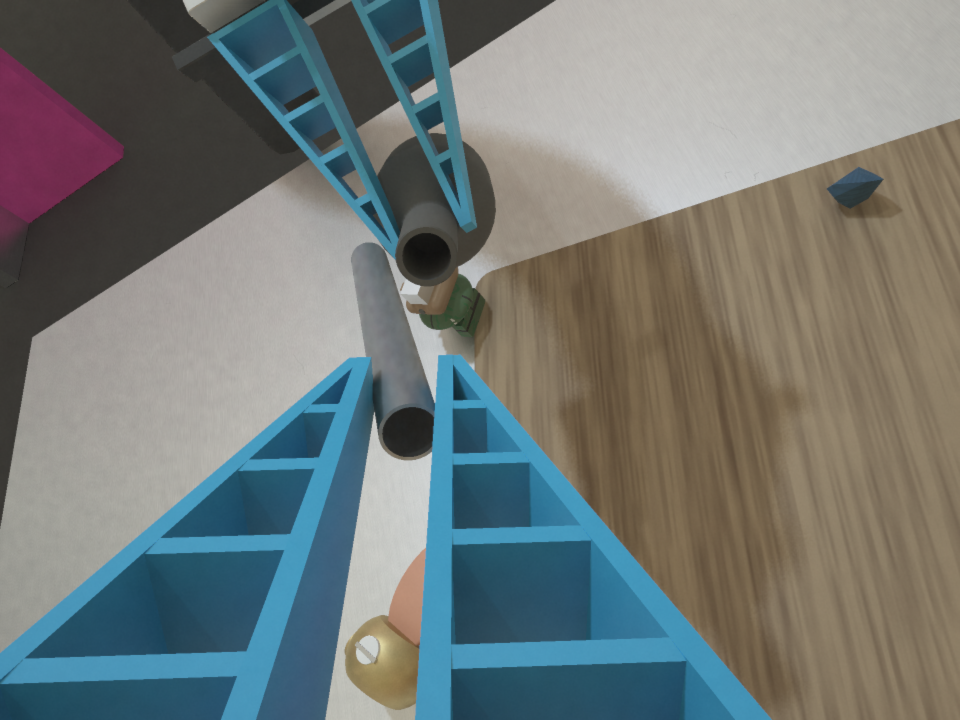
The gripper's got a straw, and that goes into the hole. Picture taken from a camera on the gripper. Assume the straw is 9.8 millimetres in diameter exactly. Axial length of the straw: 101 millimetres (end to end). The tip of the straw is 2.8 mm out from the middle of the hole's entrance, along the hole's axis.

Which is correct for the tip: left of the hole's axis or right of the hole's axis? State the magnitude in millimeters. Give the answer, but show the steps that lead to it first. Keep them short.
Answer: Tip at [369, 259], hole at [426, 256]
Gap along the axis ≈ 2.8 mm
Pushed straight in, it lands at [370, 257]
Its miss has a component of 54.4 px left
Scale that way ≈ 3.67 px/mm
Offset = 54.4 / 3.67 = 14.8 mm
Final answer: left, 14.8 mm

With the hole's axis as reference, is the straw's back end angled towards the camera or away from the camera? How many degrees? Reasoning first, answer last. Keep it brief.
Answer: Tip at [369, 259]
50 mm back along its center line: [383, 321]
If it were straight, that would be at [344, 322]
The difference has a component of 10.1 px towards the camera
At about 4.41 px/mm, that's 10.1 / 4.41 = 2.3 mm
Its back end leans asin(2.3 / 50) = 3° that way, so its tip points away from the camera
Final answer: towards, 3 degrees

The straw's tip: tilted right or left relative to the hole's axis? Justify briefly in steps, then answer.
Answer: Tip at [369, 259]
50 mm back along its center line: [383, 321]
If it were straight, that would be at [344, 322]
The difference has a component of 37.4 px right
At about 4.77 px/mm, that's 37.4 / 4.77 = 7.8 mm
Its back end leans asin(7.8 / 50) = 9° that way, so its tip points left
Final answer: left

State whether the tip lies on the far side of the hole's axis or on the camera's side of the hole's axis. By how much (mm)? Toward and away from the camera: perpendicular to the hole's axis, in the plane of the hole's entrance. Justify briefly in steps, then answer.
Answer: Tip at [369, 259], hole at [426, 256]
Gap along the axis ≈ 2.8 mm
Pushed straight in, it lands at [370, 257]
Its miss has a component of 15.3 px away from the camera
Scale that way ≈ 3.52 px/mm
Offset = 15.3 / 3.52 = 4.3 mm
Final answer: far side, 4.3 mm

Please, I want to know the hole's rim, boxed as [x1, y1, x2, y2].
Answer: [402, 232, 450, 280]

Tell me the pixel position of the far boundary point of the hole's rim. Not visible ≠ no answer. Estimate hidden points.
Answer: [420, 279]

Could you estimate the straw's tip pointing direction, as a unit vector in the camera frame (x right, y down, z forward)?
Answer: [-0.19, -0.38, 0.91]

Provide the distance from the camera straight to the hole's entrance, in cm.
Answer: 21.3 cm
